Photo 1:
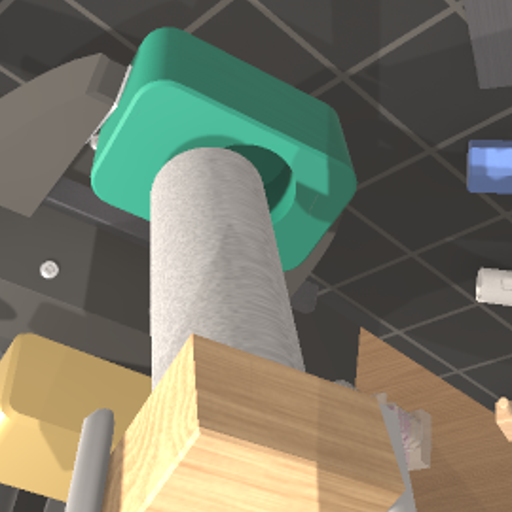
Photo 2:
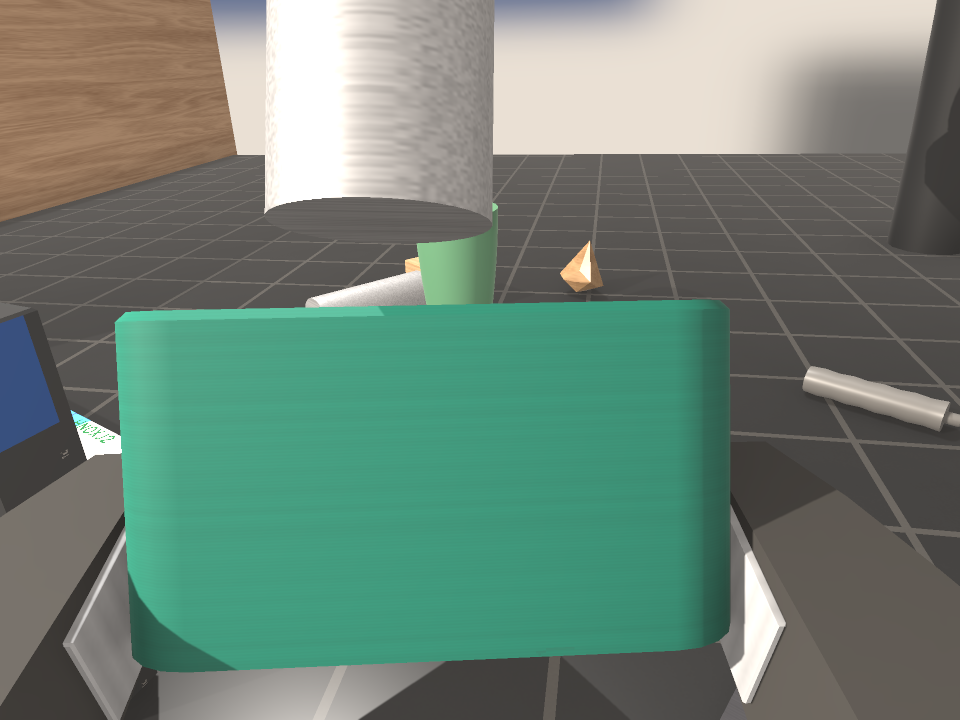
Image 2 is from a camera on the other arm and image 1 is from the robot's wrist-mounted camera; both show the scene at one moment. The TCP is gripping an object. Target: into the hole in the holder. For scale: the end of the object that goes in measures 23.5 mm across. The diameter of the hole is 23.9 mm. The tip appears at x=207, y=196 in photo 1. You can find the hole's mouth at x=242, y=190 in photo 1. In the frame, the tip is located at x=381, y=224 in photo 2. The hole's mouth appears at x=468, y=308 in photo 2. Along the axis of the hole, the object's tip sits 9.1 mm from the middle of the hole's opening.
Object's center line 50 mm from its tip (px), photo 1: x=226, y=363
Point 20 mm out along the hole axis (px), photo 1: x=246, y=244
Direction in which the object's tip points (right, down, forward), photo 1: [-0.15, -0.49, 0.86]
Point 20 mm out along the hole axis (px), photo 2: x=463, y=117
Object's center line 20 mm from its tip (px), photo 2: x=383, y=35
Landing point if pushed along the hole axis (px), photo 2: x=383, y=310
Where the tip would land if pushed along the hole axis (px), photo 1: x=207, y=173
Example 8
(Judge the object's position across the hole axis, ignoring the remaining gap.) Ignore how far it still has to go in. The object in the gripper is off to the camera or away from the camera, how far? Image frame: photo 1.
To the camera, 5 mm.
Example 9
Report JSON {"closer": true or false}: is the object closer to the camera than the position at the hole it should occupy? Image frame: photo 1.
{"closer": true}
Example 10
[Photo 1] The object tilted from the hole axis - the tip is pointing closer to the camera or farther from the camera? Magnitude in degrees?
Farther, 1°
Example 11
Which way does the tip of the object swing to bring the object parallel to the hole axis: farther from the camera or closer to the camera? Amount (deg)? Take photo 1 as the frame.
Closer, 1°
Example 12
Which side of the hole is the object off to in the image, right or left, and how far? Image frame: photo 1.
Left, 7 mm
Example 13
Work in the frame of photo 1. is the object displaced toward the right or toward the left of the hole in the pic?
toward the left
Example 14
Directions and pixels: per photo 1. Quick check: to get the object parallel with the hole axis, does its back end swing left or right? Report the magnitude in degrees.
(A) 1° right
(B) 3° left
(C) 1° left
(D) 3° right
B
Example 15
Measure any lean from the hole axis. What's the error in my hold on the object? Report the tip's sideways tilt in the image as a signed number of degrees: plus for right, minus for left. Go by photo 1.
-3°
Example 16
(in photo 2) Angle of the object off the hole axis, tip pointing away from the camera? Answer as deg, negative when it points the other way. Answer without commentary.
-3
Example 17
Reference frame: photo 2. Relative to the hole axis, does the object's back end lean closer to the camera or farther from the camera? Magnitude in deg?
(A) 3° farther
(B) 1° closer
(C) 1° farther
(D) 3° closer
A
